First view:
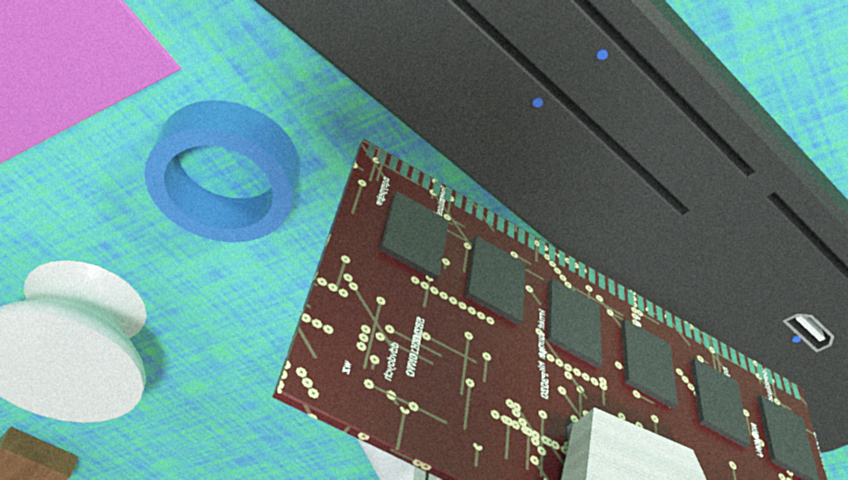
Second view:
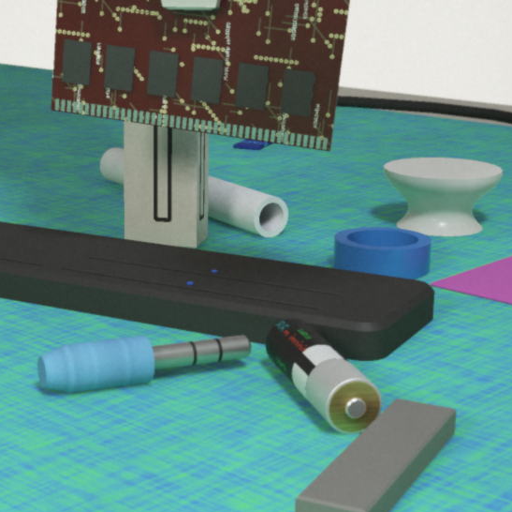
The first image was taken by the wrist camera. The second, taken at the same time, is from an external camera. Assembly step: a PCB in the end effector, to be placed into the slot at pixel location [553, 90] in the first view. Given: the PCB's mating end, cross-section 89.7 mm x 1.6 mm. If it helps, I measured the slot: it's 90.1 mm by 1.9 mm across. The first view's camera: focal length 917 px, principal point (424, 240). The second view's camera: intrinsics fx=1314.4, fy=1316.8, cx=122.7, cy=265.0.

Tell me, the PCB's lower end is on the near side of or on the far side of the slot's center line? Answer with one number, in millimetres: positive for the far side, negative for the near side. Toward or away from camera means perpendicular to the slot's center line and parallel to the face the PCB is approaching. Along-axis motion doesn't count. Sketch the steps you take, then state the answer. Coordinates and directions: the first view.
The first view: leading end at (594, 273), slot at (553, 90)
The second view: leading end at (187, 129), slot at (208, 274)
Let g be the gap along the axis, d the offset away from the first view's camera, and s the offset to the right in the first view
s ≈ 5.0 mm
In the first view it looks 30.8 mm out along the axis: 0.57 g + 0.82 d - 0.02 s = 30.8
In the second view it looks 45.0 mm out along the axis: 0.96 g + 0.24 d - 0.12 s = 45.0
Solving: g = 46.1 mm, d = 5.6 mm
So: 5.6
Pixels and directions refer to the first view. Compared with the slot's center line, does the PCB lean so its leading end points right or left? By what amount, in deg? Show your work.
Leading end at (594, 273)
20 mm back along its center line: (597, 357)
If it were straight, that would be at (602, 367)
The difference has a component of 4.6 px left
At about 6.73 px/mm, that's 4.6 / 6.73 = 0.7 mm
Its back end leans asin(0.7 / 20) = 2° that way, so its leading end points right
So: Right, 2 degrees
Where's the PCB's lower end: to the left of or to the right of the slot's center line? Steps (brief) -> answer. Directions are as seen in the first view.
Leading end at (594, 273), slot at (553, 90)
Gap along the axis ≈ 45.8 mm
Pushed straight in, it lands at (580, 112)
Its miss has a component of 25.1 px right
Scale that way ≈ 5.02 px/mm
Offset = 25.1 / 5.02 = 5.0 mm
So: Right
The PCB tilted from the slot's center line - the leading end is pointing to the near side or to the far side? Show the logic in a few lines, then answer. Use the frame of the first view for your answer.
Leading end at (594, 273)
20 mm back along its center line: (597, 357)
If it were straight, that would be at (602, 367)
The difference has a component of 10.0 px to the near side
At about 4.18 px/mm, that's 10.0 / 4.18 = 2.4 mm
Its back end leans asin(2.4 / 20) = 7° that way, so its leading end points to the far side
So: Far side
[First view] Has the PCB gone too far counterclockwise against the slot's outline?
Yes
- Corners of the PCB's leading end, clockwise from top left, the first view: (376, 144), (792, 381), (785, 386), (371, 152)
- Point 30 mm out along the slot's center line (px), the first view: (558, 187)
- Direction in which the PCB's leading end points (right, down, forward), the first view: [0.12, -0.60, 0.79]
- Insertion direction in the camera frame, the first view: [0.07, -0.69, 0.72]
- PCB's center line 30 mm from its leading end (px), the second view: (195, 33)
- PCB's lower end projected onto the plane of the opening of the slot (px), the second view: (186, 271)
